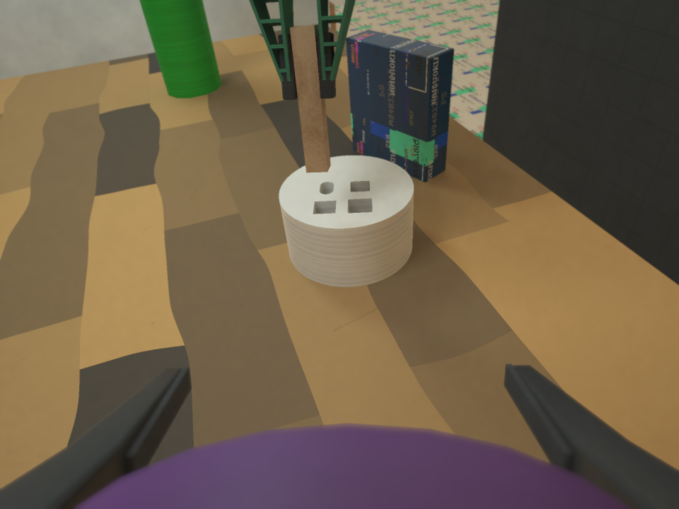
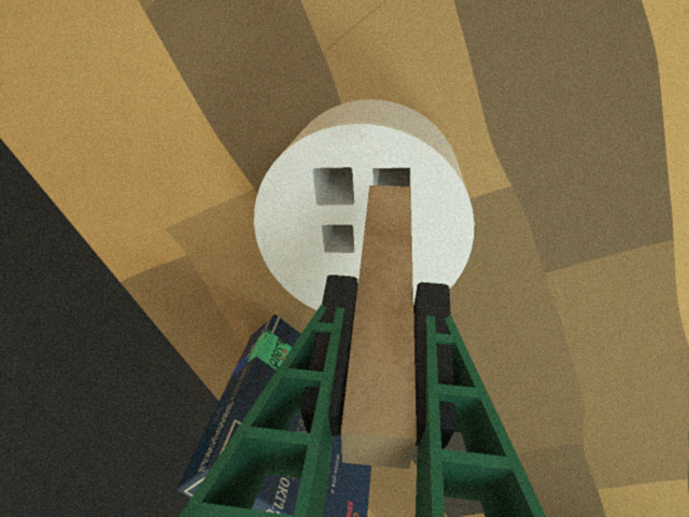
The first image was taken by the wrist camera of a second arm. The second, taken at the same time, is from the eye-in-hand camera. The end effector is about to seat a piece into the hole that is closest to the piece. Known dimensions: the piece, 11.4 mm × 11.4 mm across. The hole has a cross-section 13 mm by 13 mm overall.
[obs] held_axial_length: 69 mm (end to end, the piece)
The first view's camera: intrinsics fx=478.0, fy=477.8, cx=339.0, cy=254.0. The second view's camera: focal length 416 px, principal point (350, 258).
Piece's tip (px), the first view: (318, 169)
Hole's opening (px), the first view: (324, 207)
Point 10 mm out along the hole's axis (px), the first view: (323, 192)
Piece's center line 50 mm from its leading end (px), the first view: (308, 69)
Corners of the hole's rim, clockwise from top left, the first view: (314, 201), (336, 200), (335, 213), (312, 214)
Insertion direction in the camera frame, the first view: [0.08, 0.77, 0.64]
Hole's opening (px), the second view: (391, 185)
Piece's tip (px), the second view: (388, 203)
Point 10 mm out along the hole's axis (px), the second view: (390, 196)
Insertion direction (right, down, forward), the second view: [0.12, -0.51, 0.85]
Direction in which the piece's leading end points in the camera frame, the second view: [0.10, -0.67, 0.73]
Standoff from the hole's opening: 28 mm
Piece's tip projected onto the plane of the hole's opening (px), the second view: (392, 170)
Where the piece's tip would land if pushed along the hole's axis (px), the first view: (323, 212)
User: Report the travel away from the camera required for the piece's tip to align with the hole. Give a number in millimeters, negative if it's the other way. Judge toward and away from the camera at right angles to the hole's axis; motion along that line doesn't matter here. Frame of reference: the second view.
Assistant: 5
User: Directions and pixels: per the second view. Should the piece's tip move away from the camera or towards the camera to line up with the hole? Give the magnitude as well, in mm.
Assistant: Away, 5 mm
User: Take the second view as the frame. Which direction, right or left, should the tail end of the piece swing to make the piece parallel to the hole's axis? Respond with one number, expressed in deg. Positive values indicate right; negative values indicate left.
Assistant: -2
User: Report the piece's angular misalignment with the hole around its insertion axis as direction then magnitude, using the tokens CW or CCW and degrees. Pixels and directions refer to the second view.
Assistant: CW 5
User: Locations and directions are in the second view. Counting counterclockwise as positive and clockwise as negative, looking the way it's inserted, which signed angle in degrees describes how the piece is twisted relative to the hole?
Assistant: -5°
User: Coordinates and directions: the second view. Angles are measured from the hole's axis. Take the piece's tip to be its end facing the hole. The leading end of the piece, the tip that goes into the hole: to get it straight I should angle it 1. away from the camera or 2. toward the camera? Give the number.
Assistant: 1
